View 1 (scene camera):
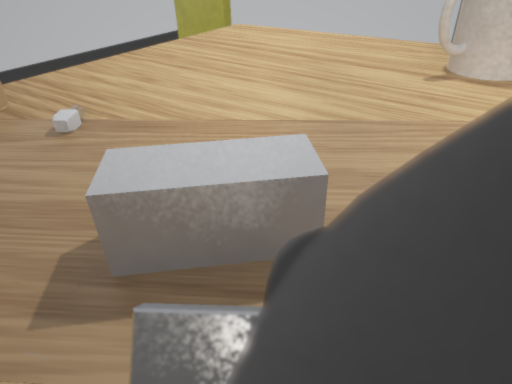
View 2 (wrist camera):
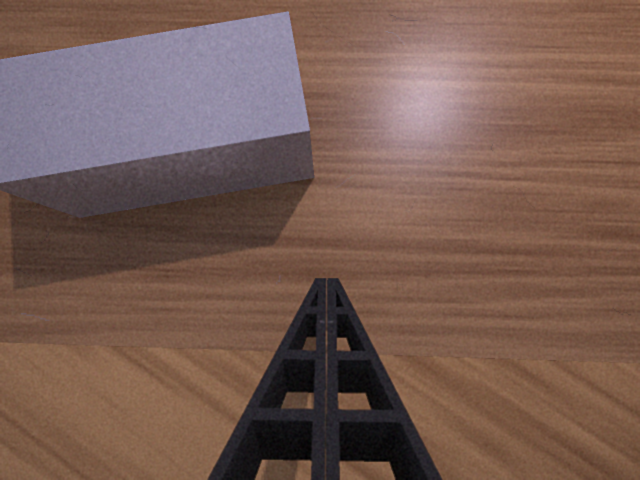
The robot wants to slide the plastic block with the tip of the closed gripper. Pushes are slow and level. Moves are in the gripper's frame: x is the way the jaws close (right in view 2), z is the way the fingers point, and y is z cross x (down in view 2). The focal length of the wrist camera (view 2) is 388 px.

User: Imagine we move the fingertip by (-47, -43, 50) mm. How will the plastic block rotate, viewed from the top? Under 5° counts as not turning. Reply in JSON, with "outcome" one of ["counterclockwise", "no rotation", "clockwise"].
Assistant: {"outcome": "counterclockwise"}
